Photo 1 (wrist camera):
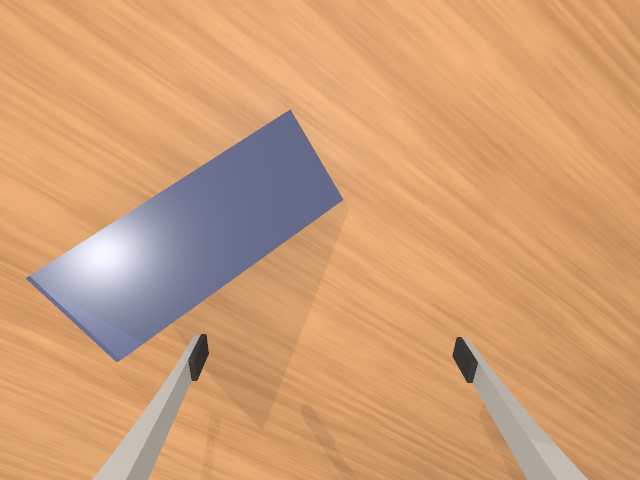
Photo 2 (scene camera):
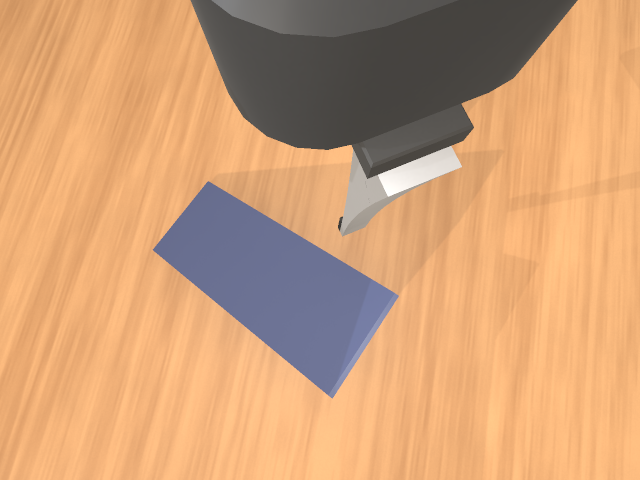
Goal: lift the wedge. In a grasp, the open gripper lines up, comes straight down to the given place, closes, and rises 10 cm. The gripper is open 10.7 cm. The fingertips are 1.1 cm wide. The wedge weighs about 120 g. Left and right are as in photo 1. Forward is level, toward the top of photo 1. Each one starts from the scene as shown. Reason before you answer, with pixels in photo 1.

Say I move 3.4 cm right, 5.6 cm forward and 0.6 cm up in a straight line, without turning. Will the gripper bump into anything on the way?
Path of the gripper's tip: [332, 344] to [430, 227]
Height above the table: 4.0 cm to 4.6 cm
Nothing is in the way.
Answer: No

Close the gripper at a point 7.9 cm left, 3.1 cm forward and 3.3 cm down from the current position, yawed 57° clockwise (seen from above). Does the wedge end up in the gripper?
Open fingertips: [86, 155] and [234, 327]
Their height above the table: 0.7 cm
Way in: clear.
The fingers overlap it by 3.2 cm from their tips.
Width at the pads: 4.5 cm
Once gripped, the pads press on it head-on.
Weight: about 120 g
Center of mass: [182, 244], 1.3 cm horizontally from the middle of where it's gripped
The pads can hold that.
Answer: Yes.

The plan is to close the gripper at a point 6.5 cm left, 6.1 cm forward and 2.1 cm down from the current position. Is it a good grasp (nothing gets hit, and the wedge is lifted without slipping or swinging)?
Open fingertips: [46, 193] and [304, 199]
Their height above the table: 1.9 cm
Way in: clear.
The fingers overlap it by 1.2 cm from their tips.
They meet a corner or a slope.
That's too steep for friction to hold.
Answer: No

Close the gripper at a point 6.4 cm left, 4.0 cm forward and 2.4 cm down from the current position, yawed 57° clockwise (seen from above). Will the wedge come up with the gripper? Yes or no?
Open fingertips: [103, 134] and [258, 322]
Their height above the table: 1.5 cm
Way in: clear.
The fingers overlap it by 1.6 cm from their tips.
Width at the pads: 4.6 cm
Once gripped, the pads press on it head-on.
Weight: about 120 g
Center of mass: [182, 244], 0.5 cm horizontally from the middle of where it's gripped
The pads can hold that.
Answer: Yes

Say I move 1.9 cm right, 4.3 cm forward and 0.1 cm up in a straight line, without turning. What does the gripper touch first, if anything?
Path of the gripper's tip: [332, 344] to [383, 256]
Height above the table: 4.0 cm to 4.0 cm
Nothing is in the way.
Answer: Nothing

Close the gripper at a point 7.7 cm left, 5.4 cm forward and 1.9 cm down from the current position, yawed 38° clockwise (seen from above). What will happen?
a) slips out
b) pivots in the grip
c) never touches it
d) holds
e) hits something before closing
Open fingertips: [22, 126] and [253, 283]
Their height above the table: 2.1 cm
Way in: clear.
The fingers overlap it by 1.3 cm from their tips.
Width at the pads: 4.8 cm
Once gripped, the pads press on it about 10° from head-on.
Weight: about 120 g
Center of mass: [182, 244], 0.7 cm horizontally from the middle of where it's gripped
The pads can hold that.
Answer: d
